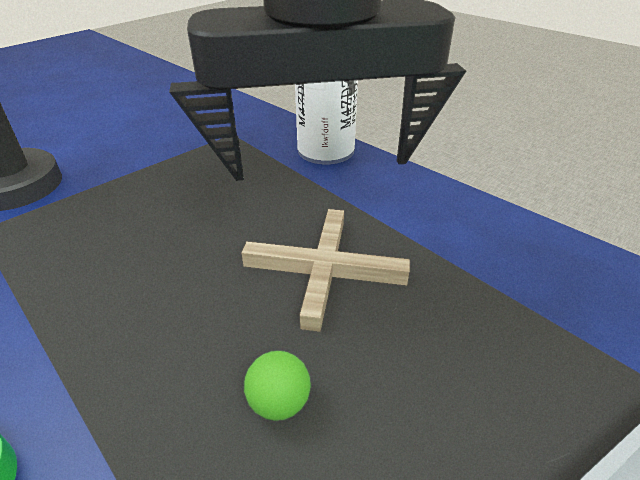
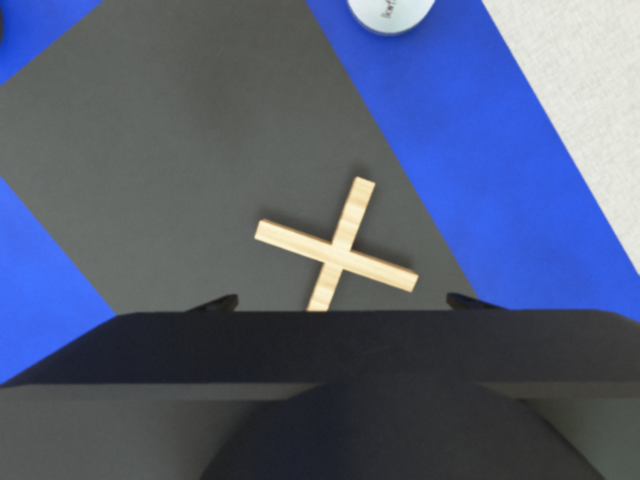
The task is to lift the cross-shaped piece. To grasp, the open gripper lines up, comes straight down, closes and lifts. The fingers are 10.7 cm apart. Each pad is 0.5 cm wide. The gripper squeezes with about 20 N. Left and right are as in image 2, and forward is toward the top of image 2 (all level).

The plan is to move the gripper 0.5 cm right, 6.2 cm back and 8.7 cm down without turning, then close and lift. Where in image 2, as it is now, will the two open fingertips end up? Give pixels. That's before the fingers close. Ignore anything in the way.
(277, 327) and (400, 326)

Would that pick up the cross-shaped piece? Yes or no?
No

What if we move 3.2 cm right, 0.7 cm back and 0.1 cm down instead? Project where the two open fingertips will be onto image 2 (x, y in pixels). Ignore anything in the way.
(301, 311) and (506, 310)

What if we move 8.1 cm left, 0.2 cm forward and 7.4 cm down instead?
(162, 259) and (299, 258)
